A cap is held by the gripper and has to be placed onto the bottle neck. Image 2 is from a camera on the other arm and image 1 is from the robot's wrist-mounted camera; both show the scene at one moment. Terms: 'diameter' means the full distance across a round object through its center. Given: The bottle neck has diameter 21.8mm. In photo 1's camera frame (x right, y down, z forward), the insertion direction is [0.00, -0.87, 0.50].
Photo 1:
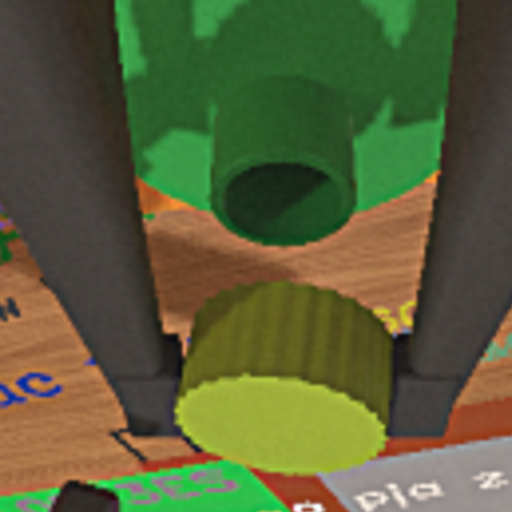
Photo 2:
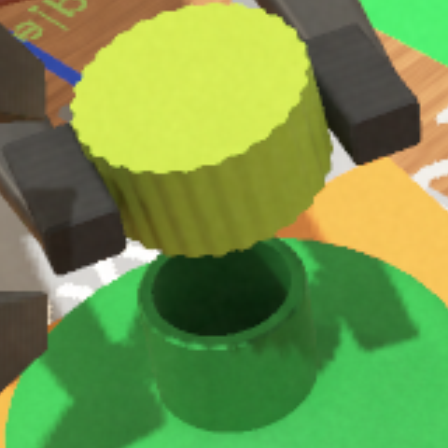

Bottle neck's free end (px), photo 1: (283, 203)
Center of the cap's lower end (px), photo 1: (292, 339)
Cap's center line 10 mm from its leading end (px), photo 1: (283, 404)
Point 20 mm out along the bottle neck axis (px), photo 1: (282, 316)
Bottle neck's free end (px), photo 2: (221, 284)
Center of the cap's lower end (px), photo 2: (218, 169)
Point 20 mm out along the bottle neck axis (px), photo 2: (199, 167)
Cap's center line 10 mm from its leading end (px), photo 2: (197, 108)
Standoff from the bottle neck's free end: 21.6 mm
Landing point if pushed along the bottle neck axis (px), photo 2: (241, 297)
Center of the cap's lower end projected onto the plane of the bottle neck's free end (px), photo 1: (292, 217)

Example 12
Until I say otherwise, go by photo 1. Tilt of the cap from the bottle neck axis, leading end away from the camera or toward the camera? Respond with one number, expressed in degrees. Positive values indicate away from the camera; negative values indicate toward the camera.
-1

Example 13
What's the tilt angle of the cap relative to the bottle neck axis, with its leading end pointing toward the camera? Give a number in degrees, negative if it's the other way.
1

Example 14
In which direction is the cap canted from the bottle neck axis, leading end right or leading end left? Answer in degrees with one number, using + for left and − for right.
-7

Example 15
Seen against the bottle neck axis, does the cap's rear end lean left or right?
Left

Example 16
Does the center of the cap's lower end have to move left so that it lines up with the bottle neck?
Yes

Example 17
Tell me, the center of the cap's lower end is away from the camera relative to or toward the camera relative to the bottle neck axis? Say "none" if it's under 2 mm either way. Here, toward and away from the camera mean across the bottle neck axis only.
Away

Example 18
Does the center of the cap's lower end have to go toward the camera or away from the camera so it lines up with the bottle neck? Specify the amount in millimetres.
3.3 mm toward
